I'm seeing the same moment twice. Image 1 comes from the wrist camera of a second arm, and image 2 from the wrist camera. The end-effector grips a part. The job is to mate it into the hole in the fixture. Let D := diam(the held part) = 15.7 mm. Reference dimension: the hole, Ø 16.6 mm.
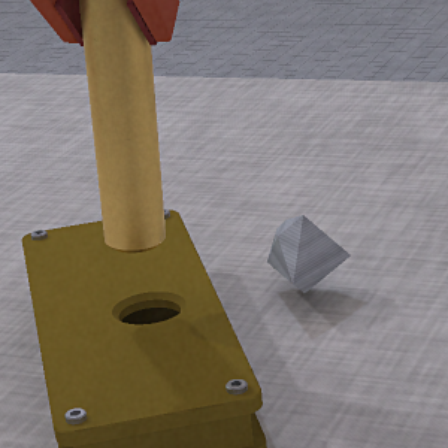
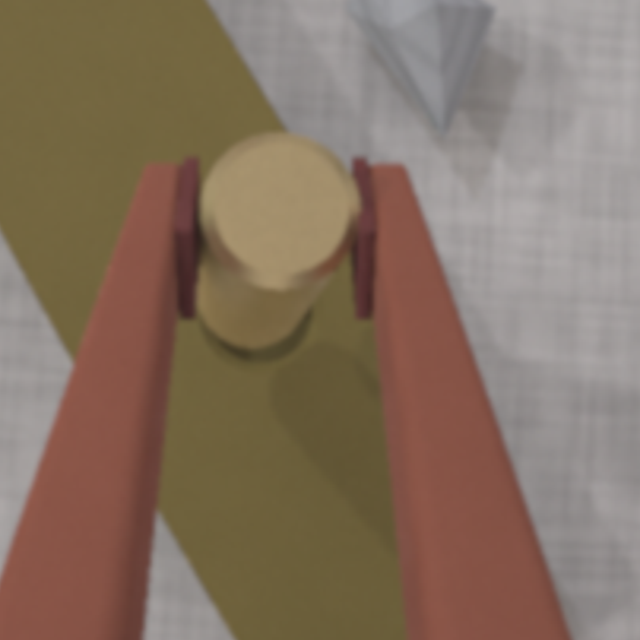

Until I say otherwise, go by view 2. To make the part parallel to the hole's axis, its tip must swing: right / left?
Right

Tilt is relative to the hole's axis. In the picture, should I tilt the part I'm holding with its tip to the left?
No

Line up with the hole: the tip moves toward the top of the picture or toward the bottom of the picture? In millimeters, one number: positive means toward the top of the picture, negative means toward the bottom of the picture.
0.0
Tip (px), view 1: [135, 242]
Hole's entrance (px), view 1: [148, 307]
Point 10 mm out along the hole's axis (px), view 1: [143, 272]
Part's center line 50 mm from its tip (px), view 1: [117, 41]
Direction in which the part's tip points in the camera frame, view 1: [0.04, 0.81, 0.59]
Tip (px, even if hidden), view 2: [251, 294]
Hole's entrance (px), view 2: [260, 310]
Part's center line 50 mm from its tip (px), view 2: [271, 236]
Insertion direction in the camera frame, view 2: [0.00, 0.19, 0.98]
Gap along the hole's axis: 18.3 mm
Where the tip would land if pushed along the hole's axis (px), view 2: [253, 310]
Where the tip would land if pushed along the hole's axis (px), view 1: [145, 307]

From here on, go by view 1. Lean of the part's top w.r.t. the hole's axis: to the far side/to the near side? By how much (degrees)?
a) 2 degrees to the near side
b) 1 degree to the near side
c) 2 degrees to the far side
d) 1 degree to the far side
a

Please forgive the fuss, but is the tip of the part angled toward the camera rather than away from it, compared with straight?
No
